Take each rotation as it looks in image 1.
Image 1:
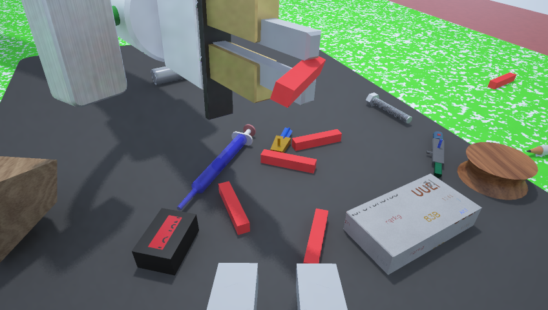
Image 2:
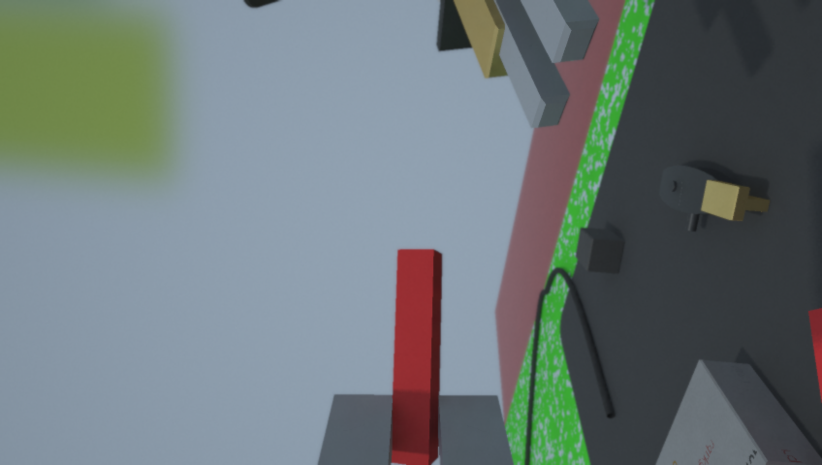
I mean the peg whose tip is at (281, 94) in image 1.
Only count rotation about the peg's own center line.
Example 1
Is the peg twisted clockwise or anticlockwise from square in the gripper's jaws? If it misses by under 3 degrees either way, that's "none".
Clockwise
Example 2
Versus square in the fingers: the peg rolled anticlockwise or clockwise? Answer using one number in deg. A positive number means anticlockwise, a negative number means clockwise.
-17
